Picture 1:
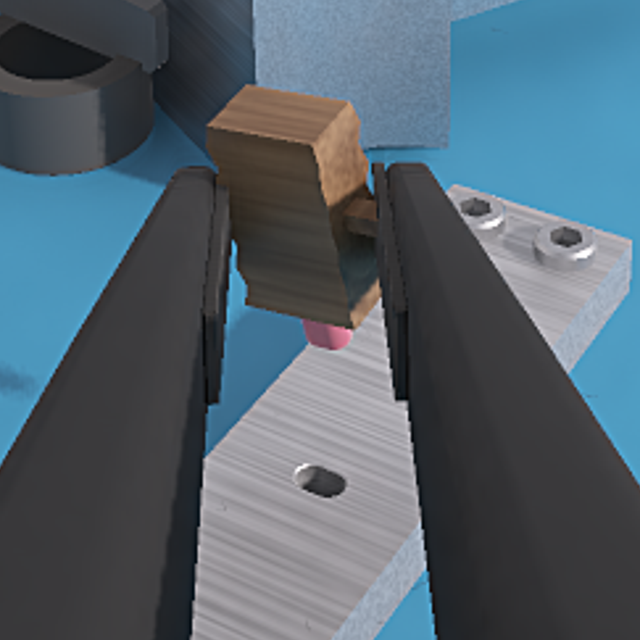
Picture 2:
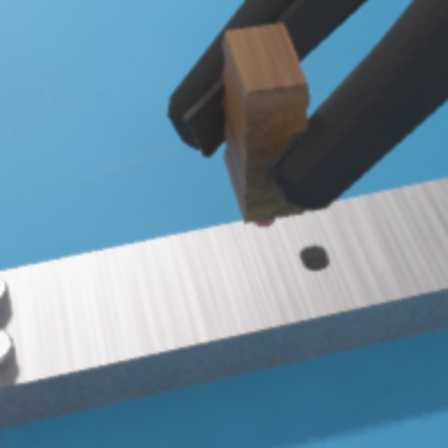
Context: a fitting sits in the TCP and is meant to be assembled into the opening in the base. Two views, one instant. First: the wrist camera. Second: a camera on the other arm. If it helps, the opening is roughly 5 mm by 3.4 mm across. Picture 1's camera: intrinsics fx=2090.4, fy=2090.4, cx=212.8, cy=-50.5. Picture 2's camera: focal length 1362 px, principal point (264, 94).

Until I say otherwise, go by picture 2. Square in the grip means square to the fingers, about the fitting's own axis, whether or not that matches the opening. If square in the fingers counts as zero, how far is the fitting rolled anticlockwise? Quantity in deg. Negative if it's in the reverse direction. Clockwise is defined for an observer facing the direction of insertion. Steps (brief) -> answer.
Across its tip, its midline runs from (251, 217) to (272, 214)
Square in the fingers, that would run from (254, 221) to (269, 210)
So it's rolled about 31° clockwise
=> -31
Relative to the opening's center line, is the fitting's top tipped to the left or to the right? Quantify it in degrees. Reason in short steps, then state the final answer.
Tip at (262, 216)
20 mm back along its center line: (265, 94)
If it were straight, that would be at (247, 82)
The difference has a component of 16.9 px to the right
At about 8.65 px/mm, that's 16.9 / 8.65 = 2.0 mm
Its top leans asin(2.0 / 20) = 6° that way, so its tip points to the left
=> right, 6°
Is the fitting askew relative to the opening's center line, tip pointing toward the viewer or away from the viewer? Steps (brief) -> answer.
Tip at (262, 216)
20 mm back along its center line: (265, 94)
If it were straight, that would be at (247, 82)
The difference has a component of 12.0 px toward the viewer
At about 4.77 px/mm, that's 12.0 / 4.77 = 2.5 mm
Its top leans asin(2.5 / 20) = 7° that way, so its tip points away from the viewer
=> away
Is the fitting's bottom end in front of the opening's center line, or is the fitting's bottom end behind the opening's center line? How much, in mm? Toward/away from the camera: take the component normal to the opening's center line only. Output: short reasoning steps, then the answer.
Picture 2: tip at (262, 216), opening at (314, 257)
Picture 1: tip at (329, 339), opening at (320, 480)
Let g be the gap along the axis, d the offset away from picture 2's camera, and s the offset to the right in picture 2
s ≈ -6.2 mm
In picture 2 it looks 5.7 mm out along the axis: 0.76 g + 0.65 d + 0.01 s = 5.7
In picture 1 it looks 12.8 mm out along the axis: 0.73 g - 0.45 d - 0.51 s = 12.8
Solving: g = 10.8 mm, d = -3.8 mm
=> in front, 3.8 mm
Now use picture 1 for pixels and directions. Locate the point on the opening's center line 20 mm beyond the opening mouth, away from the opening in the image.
(315, 311)
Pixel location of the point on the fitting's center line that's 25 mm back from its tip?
(279, 119)
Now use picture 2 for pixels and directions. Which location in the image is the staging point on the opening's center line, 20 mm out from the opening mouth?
(304, 134)
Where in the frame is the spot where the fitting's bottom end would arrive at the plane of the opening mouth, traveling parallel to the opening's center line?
(269, 281)
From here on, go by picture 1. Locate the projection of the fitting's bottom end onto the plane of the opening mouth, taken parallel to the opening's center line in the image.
(331, 427)
